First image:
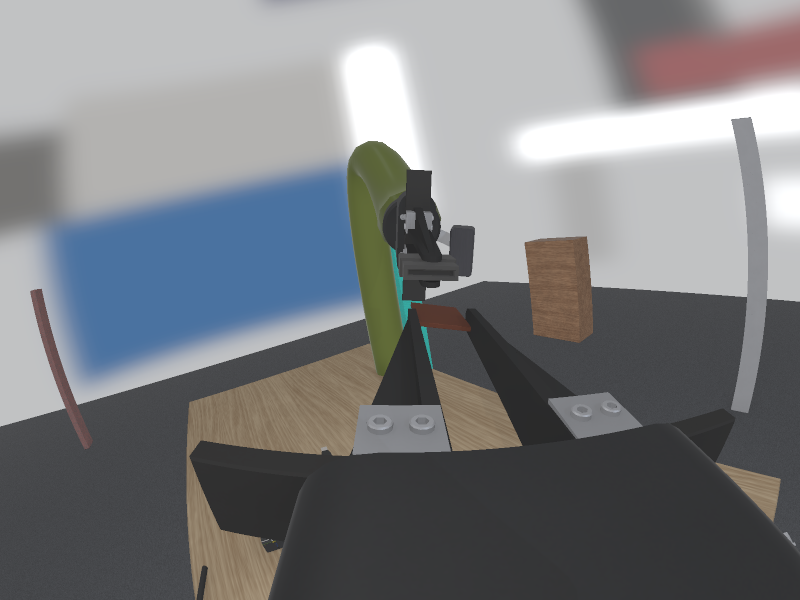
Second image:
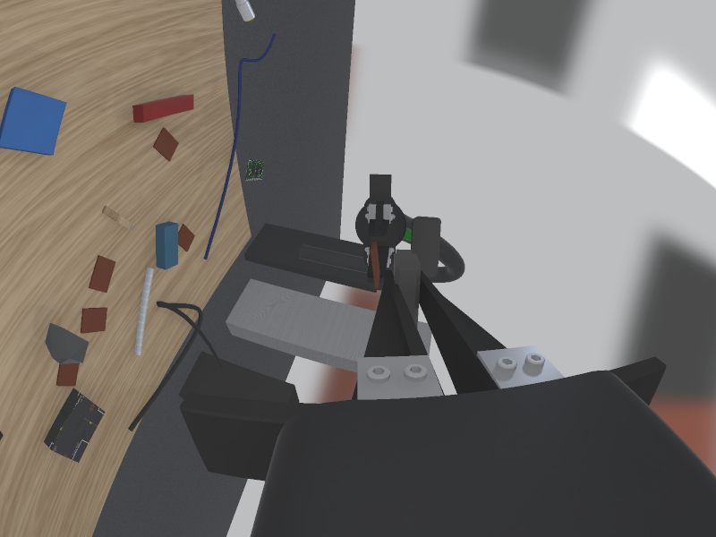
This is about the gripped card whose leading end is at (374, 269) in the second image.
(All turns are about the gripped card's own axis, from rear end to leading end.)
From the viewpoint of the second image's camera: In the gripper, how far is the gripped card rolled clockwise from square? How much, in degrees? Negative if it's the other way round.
-8
